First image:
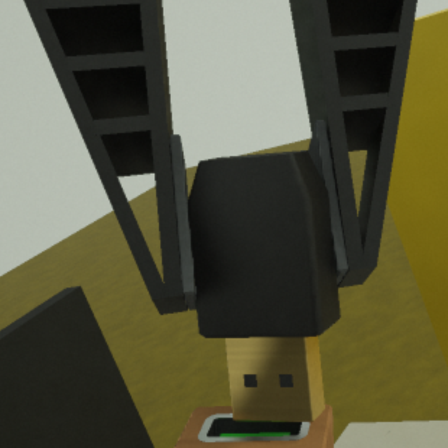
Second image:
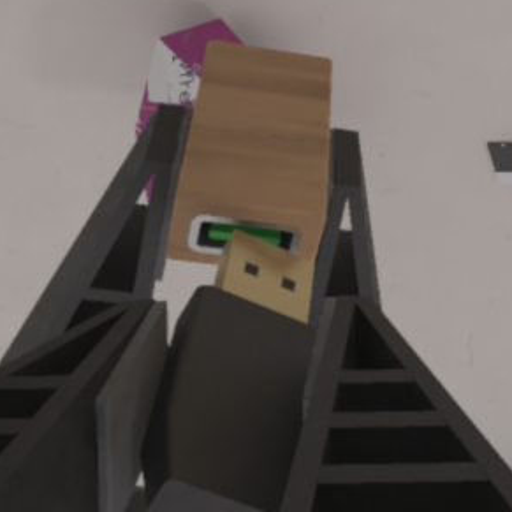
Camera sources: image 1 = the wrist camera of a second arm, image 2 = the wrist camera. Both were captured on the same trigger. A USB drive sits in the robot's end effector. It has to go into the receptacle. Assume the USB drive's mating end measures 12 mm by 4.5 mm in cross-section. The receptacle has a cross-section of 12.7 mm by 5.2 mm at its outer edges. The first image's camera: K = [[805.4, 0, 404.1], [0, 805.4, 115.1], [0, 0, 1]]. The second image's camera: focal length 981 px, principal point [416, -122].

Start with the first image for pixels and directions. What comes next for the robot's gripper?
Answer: Swing the USB drive's tail end 3° to the right and 8° nearer to the camera, pivoting on its tip. Twist it 15° anticlockwise, as seen from its tail end. Move the USB drive 3.3 mm to the left and 1.2 mm further from the camera. Then push it straight in.
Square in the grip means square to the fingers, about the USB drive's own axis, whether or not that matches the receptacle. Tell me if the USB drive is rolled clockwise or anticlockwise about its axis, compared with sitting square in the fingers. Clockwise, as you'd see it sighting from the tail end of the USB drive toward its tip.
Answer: clockwise
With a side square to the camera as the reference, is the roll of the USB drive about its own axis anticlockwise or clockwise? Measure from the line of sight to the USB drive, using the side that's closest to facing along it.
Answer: clockwise
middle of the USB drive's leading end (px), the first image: [279, 415]
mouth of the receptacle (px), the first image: [255, 426]
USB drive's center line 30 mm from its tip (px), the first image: [257, 199]
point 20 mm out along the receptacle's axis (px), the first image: [248, 288]
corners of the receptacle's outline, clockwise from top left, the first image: [214, 418], [303, 416], [299, 436], [205, 437]
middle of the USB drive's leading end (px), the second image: [268, 256]
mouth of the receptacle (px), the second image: [245, 238]
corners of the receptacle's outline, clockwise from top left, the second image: [200, 220], [294, 231], [287, 256], [195, 245]
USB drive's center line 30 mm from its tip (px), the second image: [230, 463]
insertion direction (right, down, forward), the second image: [-0.05, -0.51, 0.86]
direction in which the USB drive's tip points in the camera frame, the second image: [0.00, -0.38, 0.92]
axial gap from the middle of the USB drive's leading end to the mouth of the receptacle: 1.9 mm
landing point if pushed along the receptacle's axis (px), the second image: [269, 244]
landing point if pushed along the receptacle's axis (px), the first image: [280, 428]
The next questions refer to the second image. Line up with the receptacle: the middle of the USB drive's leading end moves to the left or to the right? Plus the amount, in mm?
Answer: left, 3.4 mm
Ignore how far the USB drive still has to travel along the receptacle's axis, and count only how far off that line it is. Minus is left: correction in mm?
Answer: -3.4 mm
